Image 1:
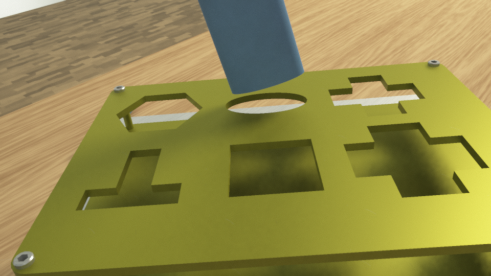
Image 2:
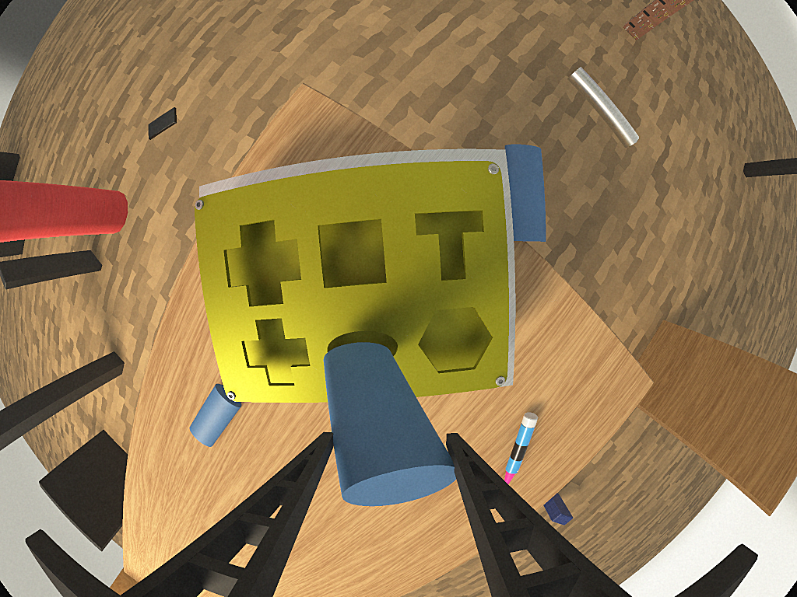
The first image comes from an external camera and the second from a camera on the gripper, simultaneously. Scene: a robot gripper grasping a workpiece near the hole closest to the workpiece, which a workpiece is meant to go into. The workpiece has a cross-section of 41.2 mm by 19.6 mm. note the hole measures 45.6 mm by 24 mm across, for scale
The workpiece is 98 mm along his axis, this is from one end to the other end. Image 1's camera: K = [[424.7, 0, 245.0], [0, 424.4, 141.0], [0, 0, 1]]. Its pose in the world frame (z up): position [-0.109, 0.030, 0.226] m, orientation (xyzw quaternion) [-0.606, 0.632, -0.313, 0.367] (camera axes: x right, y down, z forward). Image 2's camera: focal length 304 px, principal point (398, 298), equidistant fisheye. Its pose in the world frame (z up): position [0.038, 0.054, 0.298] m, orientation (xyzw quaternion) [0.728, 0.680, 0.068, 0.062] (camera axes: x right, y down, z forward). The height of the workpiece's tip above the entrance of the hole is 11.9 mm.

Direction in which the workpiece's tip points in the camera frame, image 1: [0.32, 0.86, 0.40]
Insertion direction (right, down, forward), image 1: [0.08, 0.84, 0.53]
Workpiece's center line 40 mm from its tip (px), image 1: (243, 9)
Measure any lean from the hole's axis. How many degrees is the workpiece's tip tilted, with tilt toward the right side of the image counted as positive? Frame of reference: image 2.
-16°
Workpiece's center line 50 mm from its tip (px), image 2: (374, 406)
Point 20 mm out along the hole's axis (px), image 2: (358, 360)
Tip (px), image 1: (267, 82)
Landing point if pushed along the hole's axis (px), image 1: (268, 101)
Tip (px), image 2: (357, 357)
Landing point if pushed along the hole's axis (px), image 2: (359, 350)
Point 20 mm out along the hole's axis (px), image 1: (263, 69)
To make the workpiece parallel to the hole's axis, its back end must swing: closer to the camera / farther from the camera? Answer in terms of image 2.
Closer
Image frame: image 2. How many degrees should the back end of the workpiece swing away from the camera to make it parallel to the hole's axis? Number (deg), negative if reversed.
-2
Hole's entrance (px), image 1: (266, 102)
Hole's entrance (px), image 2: (362, 349)
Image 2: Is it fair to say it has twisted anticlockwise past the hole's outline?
No
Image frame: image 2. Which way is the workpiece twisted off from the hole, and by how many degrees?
Clockwise, 5°
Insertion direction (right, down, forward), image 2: [-0.01, -0.18, 0.98]
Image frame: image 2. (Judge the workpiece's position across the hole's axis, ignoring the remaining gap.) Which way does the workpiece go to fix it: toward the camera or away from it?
Toward the camera, 1.4 mm.
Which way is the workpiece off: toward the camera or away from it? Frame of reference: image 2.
Away from the camera, 1.4 mm.
